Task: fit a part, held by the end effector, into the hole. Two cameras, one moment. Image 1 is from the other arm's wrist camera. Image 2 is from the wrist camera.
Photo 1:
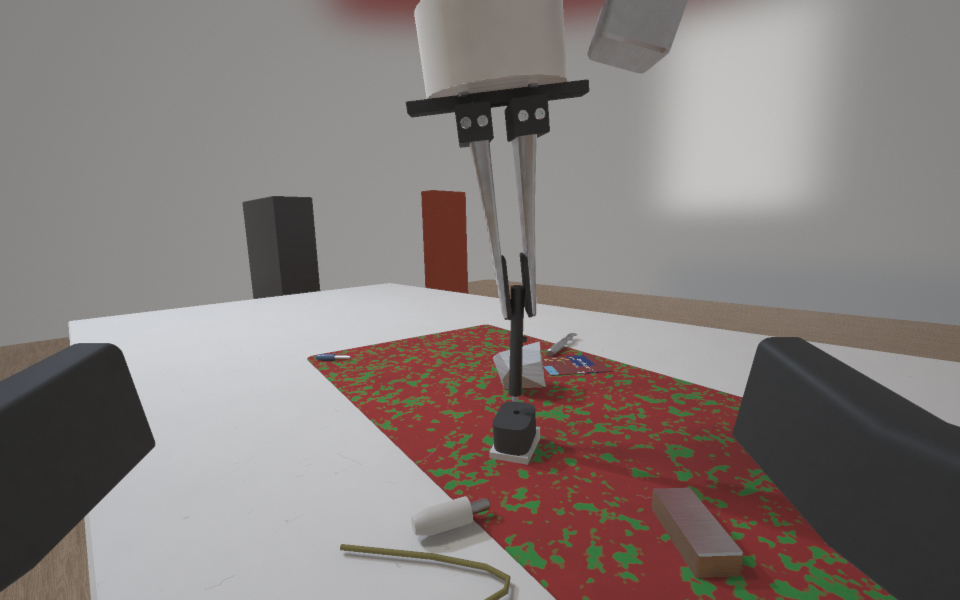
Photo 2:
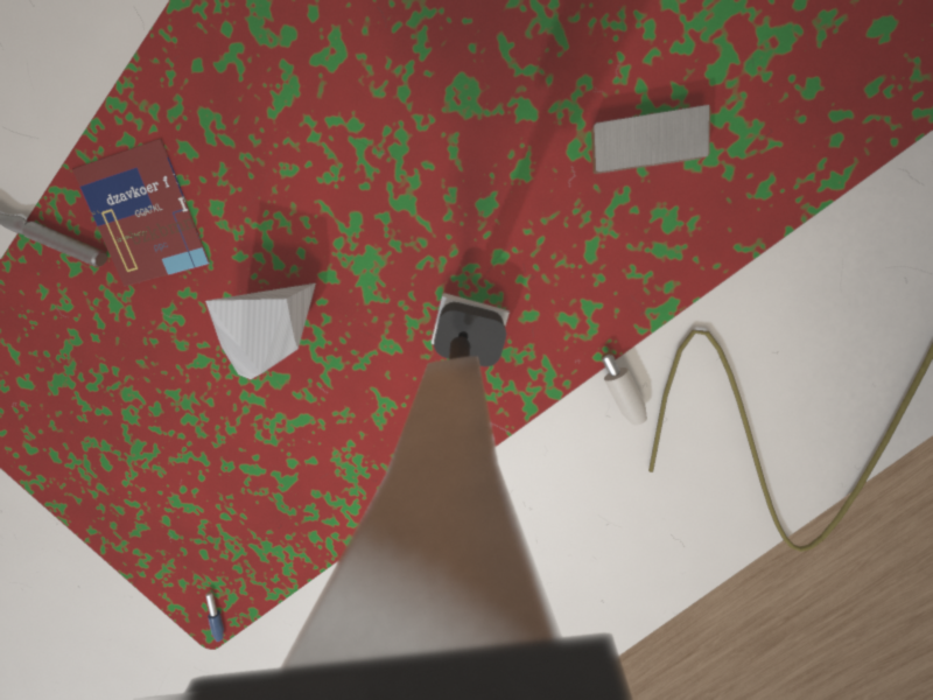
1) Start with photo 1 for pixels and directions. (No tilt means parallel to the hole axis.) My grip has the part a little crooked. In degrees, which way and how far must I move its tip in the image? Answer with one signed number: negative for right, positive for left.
-4°
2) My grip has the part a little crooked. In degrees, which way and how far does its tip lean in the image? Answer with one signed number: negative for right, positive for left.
4°
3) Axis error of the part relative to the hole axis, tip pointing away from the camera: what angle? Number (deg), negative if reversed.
0
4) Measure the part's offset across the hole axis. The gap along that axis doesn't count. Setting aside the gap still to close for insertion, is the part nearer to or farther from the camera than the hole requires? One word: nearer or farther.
farther
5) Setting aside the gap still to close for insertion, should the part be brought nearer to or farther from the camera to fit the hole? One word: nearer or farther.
nearer
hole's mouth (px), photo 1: [516, 412]
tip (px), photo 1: [515, 400]
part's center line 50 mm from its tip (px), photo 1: [516, 326]
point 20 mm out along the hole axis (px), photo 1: [515, 384]
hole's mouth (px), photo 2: [463, 336]
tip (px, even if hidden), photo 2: [460, 343]
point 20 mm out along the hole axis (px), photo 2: [463, 350]
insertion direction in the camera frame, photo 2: [0.00, -0.32, 0.95]
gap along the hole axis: 8.0 mm
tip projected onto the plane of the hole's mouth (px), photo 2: [460, 337]
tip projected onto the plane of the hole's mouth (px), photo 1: [515, 411]
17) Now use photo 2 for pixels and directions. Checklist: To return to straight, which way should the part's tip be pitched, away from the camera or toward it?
The tip should be pitched 4° toward the camera.
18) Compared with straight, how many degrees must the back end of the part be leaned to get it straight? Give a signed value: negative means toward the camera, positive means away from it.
+4°
